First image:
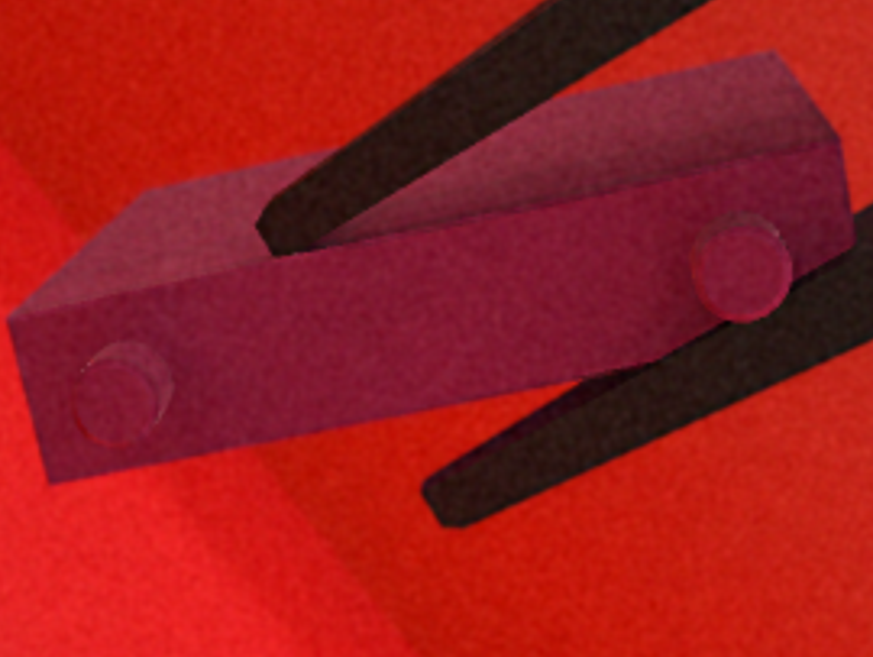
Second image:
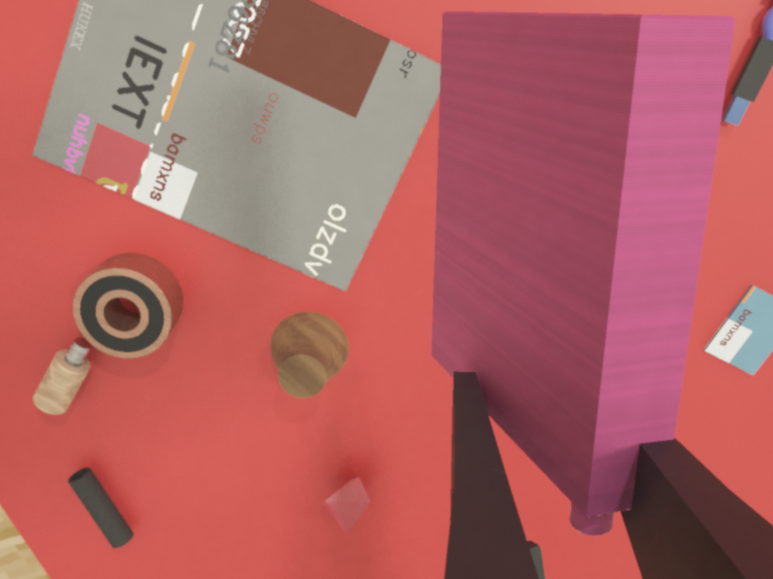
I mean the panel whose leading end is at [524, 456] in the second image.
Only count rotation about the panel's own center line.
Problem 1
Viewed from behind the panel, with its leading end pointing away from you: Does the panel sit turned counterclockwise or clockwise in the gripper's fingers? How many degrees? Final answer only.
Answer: Counterclockwise, 19.5°
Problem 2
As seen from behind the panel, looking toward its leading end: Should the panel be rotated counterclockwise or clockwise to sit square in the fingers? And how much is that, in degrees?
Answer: Clockwise, 19.5°
